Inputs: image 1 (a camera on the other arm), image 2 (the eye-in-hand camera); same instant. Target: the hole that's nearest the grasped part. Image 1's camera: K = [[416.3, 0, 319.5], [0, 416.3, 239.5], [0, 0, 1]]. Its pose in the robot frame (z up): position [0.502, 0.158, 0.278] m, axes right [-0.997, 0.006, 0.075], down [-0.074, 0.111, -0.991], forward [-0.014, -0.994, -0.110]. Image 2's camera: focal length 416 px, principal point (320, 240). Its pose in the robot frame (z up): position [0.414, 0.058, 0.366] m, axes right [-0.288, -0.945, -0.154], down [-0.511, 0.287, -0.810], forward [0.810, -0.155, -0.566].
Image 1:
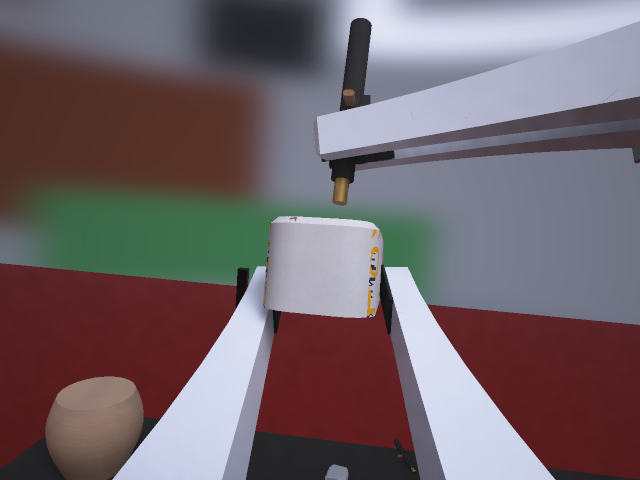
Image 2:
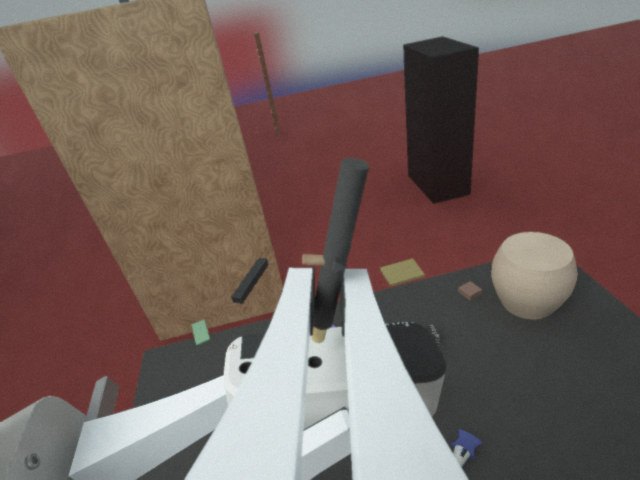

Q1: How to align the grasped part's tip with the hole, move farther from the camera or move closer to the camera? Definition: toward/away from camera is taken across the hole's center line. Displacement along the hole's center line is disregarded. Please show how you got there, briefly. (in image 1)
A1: Image 1: leading end at (339, 203), hole at (346, 229)
Image 2: leading end at (317, 338), hole at (314, 362)
Let g be the gap along the axis, d the offset away from image 1's camera, and s the offset to the right in image 1
s ≈ -2.3 mm
In image 1 it looks 6.7 mm out along the axis: 1.0 g - 0.08 d = 6.7
In image 2 it looks 1.0 mm across the axis (right is positive): 0.98 d + 0.21 s = 1.0
Solving: g = 6.8 mm, d = 1.5 mm
So: Closer
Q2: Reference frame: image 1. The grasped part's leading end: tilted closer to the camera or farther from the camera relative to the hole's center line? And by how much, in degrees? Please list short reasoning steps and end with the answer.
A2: Leading end at (339, 203)
50 mm back along its center line: (359, 36)
If it were straight, that would be at (352, 19)
The difference has a component of 14.7 px farther from the camera
At about 2.03 px/mm, that's 14.7 / 2.03 = 7.2 mm
Its rear end leans asin(7.2 / 50) = 8° that way, so its leading end points closer to the camera
So: 8° closer
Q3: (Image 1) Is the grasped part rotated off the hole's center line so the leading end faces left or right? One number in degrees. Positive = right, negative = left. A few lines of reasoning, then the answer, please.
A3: Leading end at (339, 203)
50 mm back along its center line: (359, 36)
If it were straight, that would be at (352, 19)
The difference has a component of 8.3 px right
At about 3.6 px/mm, that's 8.3 / 3.6 = 2.3 mm
Its rear end leans asin(2.3 / 50) = 3° that way, so its leading end points left
So: -3
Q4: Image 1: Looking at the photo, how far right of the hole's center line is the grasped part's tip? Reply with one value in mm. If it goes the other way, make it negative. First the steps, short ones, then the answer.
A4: Leading end at (339, 203), hole at (346, 229)
Gap along the axis ≈ 6.9 mm
Pushed straight in, it lands at (337, 229)
Its miss has a component of 8.8 px left
Scale that way ≈ 3.84 px/mm
Offset = 8.8 / 3.84 = 2.3 mm
So: -2.3
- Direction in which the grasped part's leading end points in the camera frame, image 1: [-0.13, 0.97, -0.19]
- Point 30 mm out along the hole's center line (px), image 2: (313, 279)
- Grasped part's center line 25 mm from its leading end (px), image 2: (332, 268)
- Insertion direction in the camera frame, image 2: [0.00, 0.85, 0.53]
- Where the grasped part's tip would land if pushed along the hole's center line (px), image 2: (318, 355)
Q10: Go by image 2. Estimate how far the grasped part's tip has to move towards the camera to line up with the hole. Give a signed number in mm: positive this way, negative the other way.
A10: 2.6
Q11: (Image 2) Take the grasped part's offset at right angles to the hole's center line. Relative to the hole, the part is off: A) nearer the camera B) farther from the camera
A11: B
